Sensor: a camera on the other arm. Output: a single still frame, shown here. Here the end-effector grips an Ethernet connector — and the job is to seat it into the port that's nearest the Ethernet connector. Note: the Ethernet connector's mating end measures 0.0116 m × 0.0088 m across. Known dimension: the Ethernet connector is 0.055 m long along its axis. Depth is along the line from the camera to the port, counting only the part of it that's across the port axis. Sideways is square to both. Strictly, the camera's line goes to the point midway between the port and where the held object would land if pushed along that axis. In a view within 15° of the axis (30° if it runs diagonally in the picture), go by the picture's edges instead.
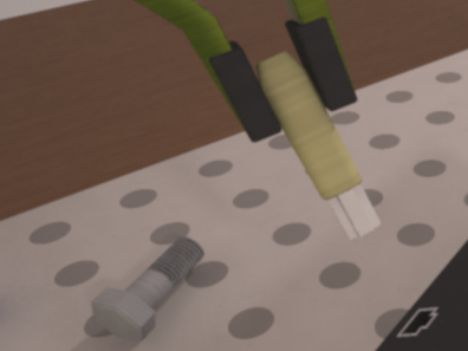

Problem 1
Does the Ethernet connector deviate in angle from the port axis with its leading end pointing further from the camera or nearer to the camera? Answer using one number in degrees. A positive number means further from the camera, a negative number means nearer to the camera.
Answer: 0

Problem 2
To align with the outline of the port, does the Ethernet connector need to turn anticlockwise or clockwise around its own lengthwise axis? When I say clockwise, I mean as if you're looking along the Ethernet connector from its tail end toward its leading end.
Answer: anticlockwise

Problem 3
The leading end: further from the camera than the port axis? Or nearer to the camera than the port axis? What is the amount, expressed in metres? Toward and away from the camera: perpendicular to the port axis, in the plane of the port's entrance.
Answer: further, 0.0222 m

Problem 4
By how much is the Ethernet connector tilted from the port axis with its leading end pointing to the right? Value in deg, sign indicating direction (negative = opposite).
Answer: -5

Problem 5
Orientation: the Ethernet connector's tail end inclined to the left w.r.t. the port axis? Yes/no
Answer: no
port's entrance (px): (417, 322)
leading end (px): (364, 230)
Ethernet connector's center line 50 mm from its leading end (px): (281, 77)
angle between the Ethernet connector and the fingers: 12°
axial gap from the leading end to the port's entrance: 0.0288 m
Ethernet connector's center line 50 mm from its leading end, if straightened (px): (269, 84)
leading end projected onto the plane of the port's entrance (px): (408, 297)
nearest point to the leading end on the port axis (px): (369, 249)
